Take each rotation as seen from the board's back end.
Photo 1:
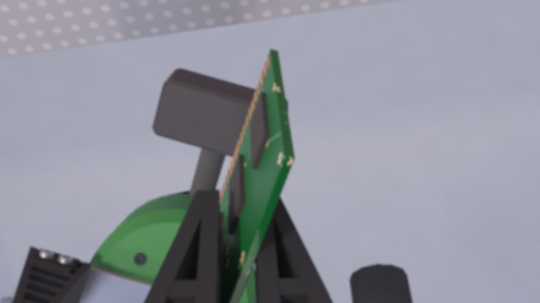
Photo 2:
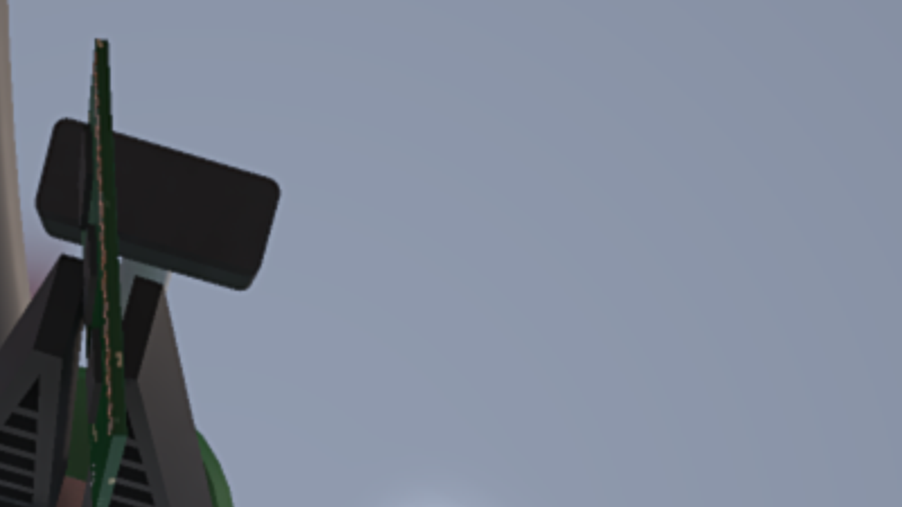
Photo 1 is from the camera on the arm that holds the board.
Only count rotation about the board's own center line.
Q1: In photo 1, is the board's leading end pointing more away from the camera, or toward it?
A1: away
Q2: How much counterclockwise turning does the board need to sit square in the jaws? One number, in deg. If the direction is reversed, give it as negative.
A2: 17
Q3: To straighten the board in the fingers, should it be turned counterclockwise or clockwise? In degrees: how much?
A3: counterclockwise, 17°
